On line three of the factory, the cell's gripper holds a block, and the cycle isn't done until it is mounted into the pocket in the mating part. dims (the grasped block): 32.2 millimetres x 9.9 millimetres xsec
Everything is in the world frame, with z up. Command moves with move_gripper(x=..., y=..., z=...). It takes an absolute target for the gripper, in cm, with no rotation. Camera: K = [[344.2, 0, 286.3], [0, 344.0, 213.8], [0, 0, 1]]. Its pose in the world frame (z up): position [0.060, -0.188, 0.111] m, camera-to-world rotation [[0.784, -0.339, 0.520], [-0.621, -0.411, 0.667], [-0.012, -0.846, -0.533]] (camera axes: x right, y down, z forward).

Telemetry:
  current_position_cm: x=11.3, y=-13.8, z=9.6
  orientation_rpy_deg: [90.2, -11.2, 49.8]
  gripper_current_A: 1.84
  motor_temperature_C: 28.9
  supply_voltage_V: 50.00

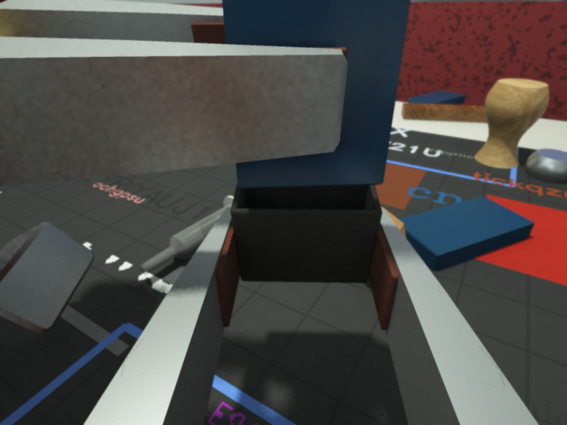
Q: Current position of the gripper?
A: x=11.3, y=-13.8, z=9.6
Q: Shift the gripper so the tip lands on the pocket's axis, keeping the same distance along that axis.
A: move_gripper(x=11.7, y=-13.3, z=9.7)
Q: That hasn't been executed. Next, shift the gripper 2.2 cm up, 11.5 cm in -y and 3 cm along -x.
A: move_gripper(x=8.3, y=-25.3, z=11.8)
